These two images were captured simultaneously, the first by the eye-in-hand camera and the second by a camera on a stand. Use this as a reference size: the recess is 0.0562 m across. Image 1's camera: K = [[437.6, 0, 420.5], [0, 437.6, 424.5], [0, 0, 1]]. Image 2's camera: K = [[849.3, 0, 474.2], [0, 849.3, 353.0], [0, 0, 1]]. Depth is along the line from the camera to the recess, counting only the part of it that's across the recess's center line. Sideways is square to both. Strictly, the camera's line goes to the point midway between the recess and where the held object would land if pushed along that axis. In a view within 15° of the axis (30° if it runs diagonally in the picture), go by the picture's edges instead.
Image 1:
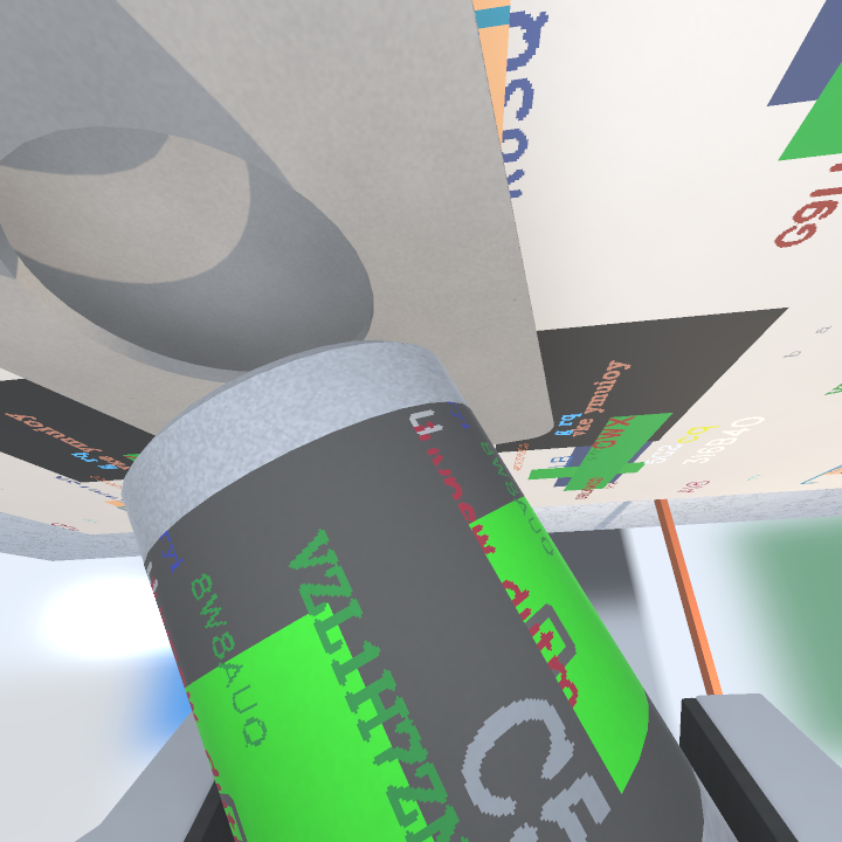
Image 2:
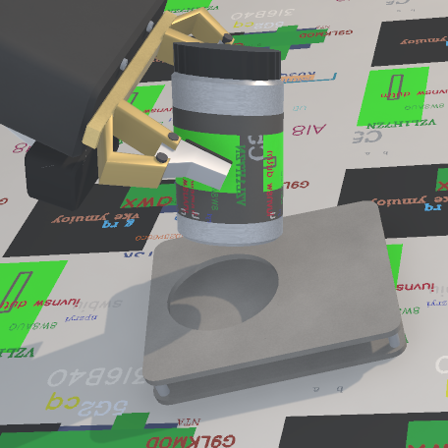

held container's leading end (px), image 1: (301, 433)
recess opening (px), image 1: (207, 299)
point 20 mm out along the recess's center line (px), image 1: (184, 402)
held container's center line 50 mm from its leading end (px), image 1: (458, 760)
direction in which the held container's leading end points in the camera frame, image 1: [-0.48, -0.83, 0.28]
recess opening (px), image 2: (223, 290)
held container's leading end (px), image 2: (231, 234)
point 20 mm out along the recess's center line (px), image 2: (210, 260)
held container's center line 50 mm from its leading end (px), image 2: (229, 130)
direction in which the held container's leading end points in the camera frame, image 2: [-0.09, 0.93, 0.37]
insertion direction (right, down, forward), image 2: [0.09, 0.68, 0.73]
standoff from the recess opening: 23.0 mm
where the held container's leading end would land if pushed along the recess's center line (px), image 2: (244, 269)
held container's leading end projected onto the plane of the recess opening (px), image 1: (311, 318)

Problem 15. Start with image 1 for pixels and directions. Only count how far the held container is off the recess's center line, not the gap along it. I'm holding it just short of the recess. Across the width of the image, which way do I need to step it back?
To the left.

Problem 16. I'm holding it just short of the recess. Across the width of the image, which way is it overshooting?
To the right.

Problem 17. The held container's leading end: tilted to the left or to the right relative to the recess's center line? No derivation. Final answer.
left

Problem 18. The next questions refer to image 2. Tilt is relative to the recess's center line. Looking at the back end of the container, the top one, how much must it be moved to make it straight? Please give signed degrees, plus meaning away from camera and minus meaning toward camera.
-19°

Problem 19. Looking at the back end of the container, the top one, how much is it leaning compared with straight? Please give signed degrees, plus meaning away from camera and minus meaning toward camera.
+19°
